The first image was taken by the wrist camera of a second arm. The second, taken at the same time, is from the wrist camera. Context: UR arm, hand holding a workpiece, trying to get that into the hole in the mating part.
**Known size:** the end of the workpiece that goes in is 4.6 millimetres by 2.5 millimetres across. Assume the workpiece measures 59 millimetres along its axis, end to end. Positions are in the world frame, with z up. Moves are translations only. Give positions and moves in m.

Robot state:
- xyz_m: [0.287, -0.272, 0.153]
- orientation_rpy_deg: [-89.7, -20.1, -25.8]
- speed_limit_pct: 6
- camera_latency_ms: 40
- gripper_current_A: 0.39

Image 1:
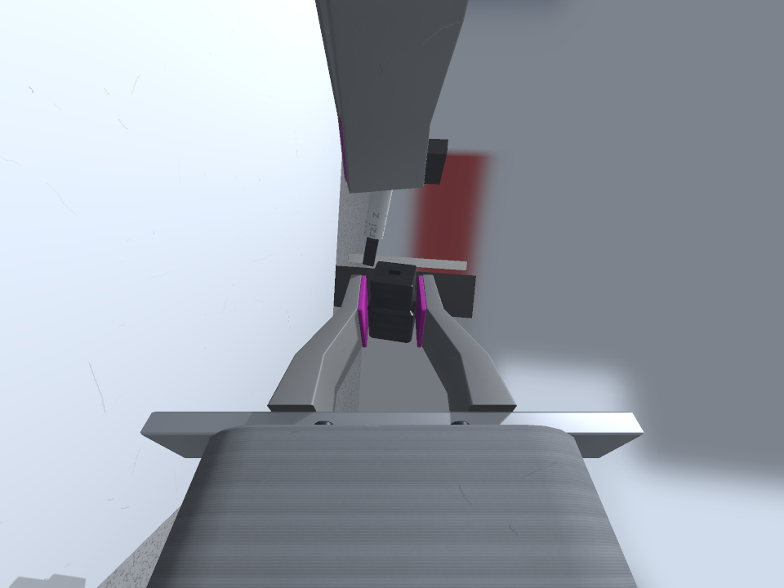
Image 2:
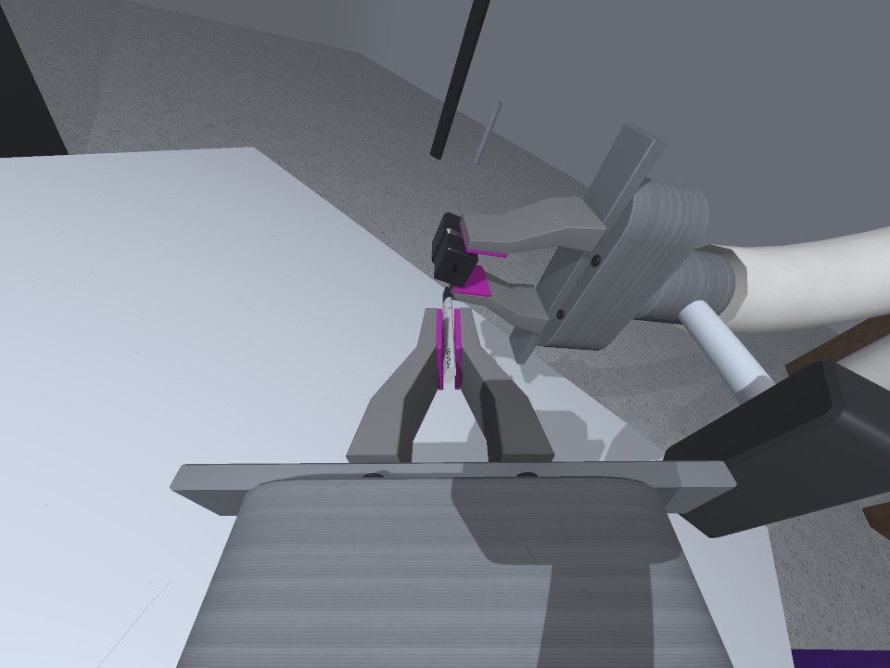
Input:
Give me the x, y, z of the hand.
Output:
[0.287, -0.272, 0.153]
